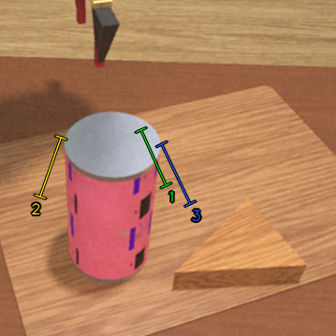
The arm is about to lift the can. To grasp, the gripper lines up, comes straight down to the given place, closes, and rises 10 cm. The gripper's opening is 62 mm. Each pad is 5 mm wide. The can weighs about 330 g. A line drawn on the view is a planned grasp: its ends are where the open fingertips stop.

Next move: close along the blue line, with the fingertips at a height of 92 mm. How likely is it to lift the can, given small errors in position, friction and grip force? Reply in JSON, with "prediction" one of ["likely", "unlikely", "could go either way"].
{"prediction": "unlikely"}
